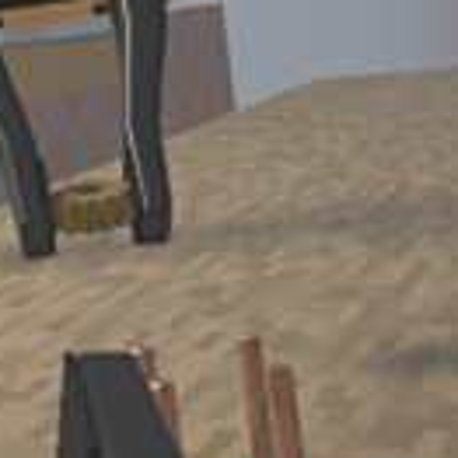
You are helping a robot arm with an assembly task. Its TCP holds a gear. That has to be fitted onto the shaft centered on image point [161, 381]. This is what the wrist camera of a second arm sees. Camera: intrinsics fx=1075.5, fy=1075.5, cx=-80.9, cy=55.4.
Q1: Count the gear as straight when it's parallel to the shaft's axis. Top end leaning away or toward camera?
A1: toward

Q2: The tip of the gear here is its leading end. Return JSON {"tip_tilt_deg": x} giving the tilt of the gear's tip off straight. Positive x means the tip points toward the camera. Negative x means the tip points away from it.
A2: {"tip_tilt_deg": -6}

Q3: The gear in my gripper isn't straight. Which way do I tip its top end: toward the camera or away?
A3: Away from the camera.

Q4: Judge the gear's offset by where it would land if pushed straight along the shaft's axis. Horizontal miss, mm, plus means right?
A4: -12 mm

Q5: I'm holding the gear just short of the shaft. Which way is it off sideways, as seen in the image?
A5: Left.

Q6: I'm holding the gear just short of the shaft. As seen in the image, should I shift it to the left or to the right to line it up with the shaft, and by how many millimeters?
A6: To the right, 12 mm
